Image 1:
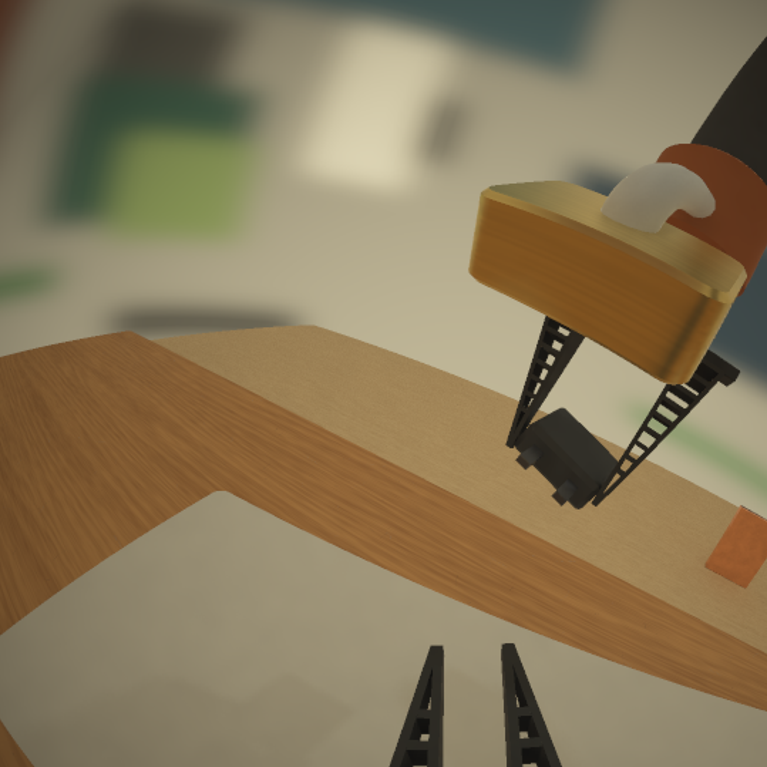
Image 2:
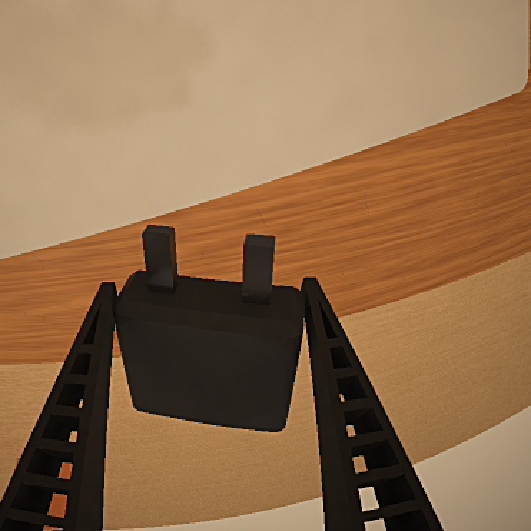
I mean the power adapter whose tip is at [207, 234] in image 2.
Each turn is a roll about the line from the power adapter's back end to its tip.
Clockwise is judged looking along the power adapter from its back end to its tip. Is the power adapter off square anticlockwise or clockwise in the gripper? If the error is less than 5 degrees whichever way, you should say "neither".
anticlockwise
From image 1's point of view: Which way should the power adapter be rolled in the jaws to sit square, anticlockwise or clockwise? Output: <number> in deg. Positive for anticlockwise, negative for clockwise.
+13
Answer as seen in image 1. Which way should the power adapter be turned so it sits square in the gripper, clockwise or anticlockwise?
anticlockwise
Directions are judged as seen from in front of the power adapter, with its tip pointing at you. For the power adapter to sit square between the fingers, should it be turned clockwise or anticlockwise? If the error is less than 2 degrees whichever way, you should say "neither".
anticlockwise
